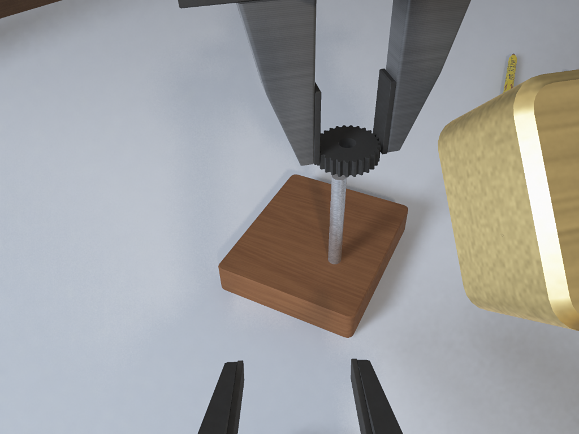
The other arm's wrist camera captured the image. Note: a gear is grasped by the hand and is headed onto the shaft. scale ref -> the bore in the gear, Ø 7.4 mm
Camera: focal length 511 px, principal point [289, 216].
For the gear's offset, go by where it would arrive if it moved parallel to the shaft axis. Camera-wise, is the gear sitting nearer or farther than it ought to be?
nearer
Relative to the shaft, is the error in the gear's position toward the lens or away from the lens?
Toward the lens
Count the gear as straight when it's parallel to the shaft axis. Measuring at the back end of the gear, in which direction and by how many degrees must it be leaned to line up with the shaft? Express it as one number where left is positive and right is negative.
-2.3°
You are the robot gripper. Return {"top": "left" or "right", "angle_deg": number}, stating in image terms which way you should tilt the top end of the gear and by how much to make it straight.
{"top": "right", "angle_deg": 2.3}
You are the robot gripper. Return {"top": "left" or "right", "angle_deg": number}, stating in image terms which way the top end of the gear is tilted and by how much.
{"top": "left", "angle_deg": 2.3}
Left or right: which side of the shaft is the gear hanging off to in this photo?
right
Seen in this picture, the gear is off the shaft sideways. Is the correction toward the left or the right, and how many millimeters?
Toward the left, 2.9 mm
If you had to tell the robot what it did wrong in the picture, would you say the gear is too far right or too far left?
I'd say it's too far right.
